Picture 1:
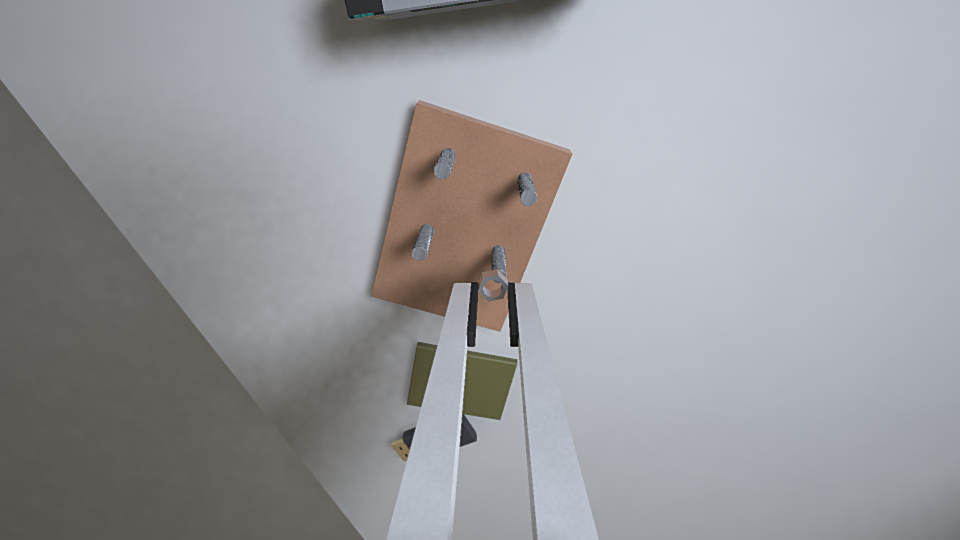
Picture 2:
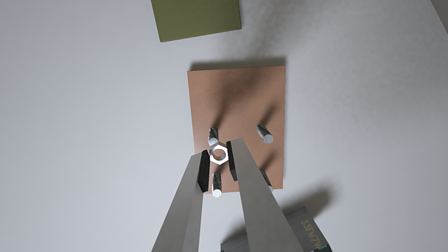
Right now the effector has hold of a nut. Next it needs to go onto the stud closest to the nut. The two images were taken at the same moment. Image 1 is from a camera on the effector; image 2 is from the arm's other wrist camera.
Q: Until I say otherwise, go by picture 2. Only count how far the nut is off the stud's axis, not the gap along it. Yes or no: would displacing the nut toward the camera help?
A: Yes
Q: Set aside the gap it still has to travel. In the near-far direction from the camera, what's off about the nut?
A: It's too far from the camera.
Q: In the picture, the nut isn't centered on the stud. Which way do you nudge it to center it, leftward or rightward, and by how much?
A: Leftward, 3.3 mm
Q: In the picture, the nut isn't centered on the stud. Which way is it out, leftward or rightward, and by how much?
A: Rightward, 3.3 mm
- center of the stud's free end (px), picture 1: x=499, y=277
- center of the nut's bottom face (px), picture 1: x=492, y=282
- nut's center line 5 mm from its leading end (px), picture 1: x=493, y=288
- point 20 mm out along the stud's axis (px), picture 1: x=499, y=304
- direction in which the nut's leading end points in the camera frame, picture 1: [-0.01, -0.43, 0.90]
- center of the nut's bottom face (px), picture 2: x=219, y=150
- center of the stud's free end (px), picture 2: x=213, y=142
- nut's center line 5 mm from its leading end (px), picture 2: x=219, y=154
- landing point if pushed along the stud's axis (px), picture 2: x=219, y=144
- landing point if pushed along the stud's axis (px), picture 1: x=492, y=271
